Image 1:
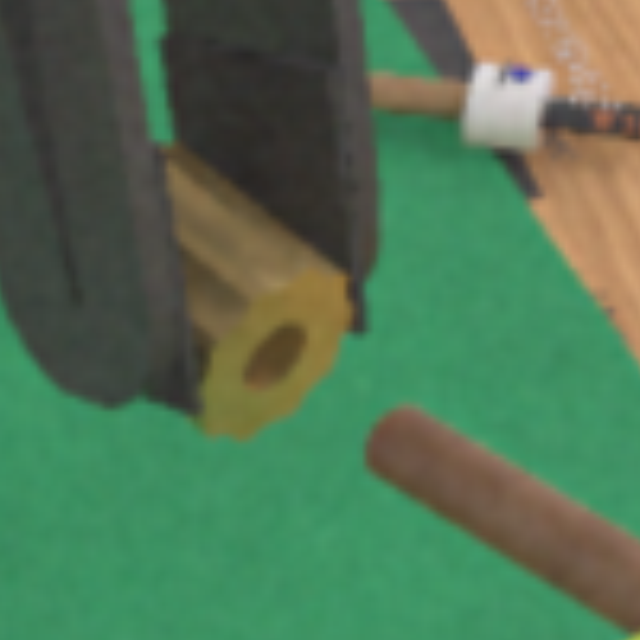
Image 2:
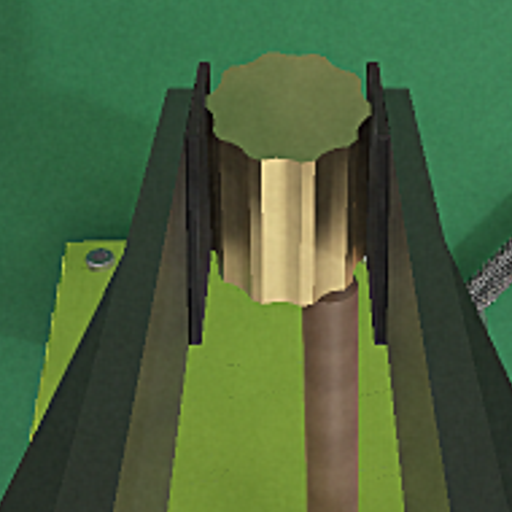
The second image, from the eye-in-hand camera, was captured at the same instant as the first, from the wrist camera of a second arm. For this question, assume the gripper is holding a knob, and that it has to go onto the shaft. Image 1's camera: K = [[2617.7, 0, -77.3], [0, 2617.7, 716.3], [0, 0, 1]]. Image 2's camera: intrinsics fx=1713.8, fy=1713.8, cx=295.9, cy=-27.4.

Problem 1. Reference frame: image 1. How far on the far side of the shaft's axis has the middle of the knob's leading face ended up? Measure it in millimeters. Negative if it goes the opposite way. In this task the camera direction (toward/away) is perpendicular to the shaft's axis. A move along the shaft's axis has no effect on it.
-6

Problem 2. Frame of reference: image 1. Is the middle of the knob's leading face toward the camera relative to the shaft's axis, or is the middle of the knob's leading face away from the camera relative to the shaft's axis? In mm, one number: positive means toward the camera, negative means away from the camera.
6

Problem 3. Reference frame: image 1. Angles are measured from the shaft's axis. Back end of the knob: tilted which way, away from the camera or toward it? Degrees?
Toward the camera, 6°

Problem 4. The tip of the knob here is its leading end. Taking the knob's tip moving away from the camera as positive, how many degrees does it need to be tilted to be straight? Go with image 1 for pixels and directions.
-6°

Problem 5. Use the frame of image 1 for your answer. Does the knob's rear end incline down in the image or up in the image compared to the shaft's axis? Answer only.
Up

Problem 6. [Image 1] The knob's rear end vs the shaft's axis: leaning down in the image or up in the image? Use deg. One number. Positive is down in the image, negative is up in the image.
-8

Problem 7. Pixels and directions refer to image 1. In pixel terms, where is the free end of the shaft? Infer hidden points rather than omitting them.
(385, 435)

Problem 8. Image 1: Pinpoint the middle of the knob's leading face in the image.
(275, 357)

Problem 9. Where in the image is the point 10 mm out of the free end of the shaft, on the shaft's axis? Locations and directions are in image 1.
(290, 377)

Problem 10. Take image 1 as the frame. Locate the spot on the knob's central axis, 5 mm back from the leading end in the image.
(230, 319)

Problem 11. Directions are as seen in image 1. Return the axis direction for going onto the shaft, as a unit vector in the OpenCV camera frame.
[0.60, 0.50, -0.62]

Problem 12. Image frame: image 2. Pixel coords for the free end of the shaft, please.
(329, 277)

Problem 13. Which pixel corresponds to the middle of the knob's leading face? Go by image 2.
(288, 247)

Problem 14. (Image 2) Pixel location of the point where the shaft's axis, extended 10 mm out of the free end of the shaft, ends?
(328, 196)

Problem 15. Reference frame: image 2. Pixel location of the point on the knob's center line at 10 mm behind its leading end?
(288, 172)

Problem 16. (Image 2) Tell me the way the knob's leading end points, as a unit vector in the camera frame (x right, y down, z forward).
[0.00, 0.79, 0.61]

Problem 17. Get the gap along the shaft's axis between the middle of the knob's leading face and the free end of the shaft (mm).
8

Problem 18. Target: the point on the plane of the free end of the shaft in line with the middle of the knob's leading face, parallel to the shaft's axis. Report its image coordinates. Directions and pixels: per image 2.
(290, 309)

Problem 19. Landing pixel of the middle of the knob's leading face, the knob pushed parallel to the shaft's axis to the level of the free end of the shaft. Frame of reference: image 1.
(349, 402)
